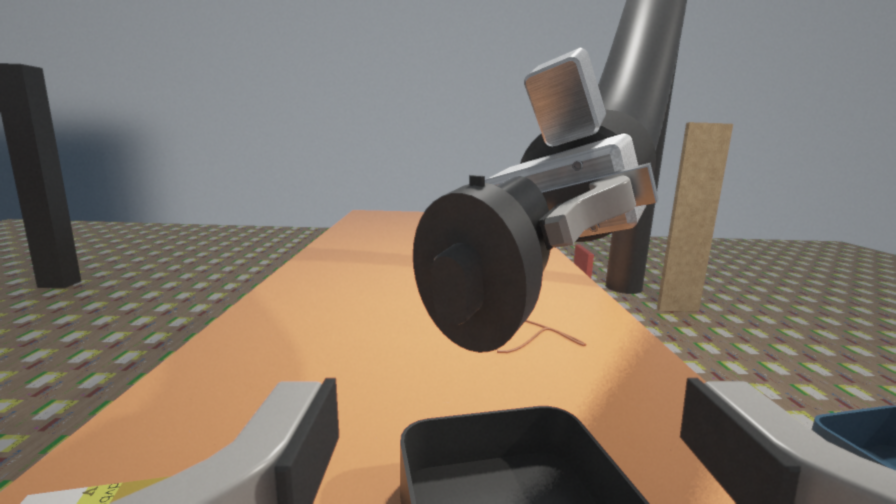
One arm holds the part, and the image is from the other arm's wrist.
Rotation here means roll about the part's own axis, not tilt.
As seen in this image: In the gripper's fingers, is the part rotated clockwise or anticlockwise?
clockwise
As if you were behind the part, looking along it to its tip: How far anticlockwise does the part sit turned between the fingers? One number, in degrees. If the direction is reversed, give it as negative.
18
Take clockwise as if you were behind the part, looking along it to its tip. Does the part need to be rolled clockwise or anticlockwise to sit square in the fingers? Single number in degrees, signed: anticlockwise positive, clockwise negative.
-18
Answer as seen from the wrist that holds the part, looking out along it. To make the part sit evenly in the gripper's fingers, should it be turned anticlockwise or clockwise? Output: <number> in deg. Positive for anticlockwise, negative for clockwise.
-18
